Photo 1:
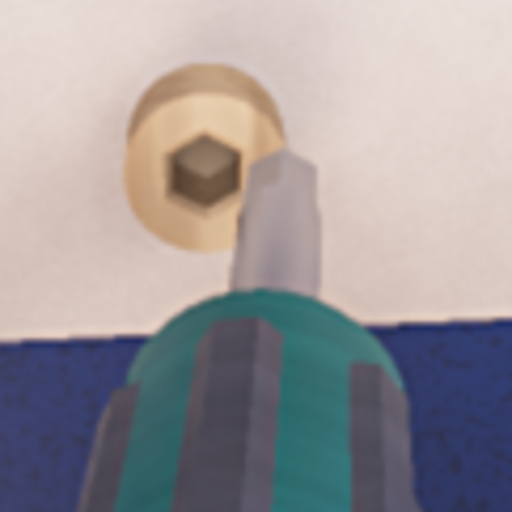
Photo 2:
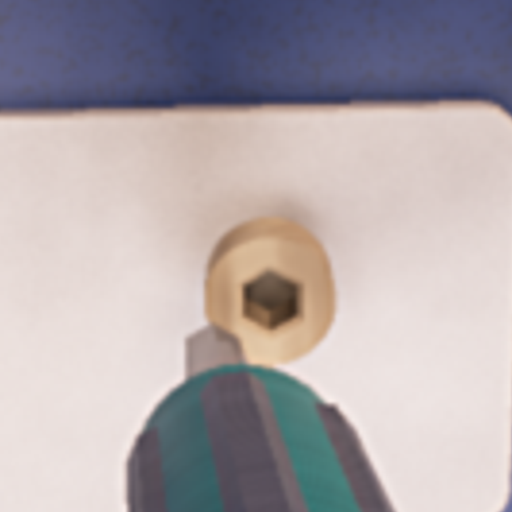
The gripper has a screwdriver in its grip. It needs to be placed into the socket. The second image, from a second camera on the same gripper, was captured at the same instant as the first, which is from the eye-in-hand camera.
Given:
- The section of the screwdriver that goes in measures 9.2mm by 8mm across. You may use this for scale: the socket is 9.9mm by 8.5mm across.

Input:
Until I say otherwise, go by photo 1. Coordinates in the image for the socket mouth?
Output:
(206, 174)
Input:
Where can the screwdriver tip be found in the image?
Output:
(283, 182)
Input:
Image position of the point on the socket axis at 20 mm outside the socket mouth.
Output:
(207, 244)
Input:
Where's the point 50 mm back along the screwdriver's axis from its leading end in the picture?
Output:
(262, 444)
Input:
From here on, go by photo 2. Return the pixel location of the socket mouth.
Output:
(270, 303)
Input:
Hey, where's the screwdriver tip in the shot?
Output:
(211, 351)
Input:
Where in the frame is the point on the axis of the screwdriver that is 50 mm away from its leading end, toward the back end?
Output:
(243, 479)
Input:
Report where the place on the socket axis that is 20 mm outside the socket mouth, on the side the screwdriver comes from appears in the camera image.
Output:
(273, 348)
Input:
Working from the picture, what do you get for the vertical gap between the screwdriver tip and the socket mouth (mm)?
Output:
12 mm
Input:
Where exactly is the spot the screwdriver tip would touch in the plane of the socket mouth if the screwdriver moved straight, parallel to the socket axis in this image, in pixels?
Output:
(212, 325)
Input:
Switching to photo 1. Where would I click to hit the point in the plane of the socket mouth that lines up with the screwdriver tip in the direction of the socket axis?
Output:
(278, 144)
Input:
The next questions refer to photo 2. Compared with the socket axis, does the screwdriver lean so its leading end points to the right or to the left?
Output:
left
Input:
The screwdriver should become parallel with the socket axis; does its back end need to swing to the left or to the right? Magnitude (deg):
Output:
left, 5 deg
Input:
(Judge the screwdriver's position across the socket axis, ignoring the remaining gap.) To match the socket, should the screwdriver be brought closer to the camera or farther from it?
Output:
Closer
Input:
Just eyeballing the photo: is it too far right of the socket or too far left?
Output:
It's too far left.
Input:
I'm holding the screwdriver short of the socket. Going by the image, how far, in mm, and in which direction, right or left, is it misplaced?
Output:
9 mm, left
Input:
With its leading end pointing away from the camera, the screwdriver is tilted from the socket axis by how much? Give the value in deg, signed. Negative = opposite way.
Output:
3
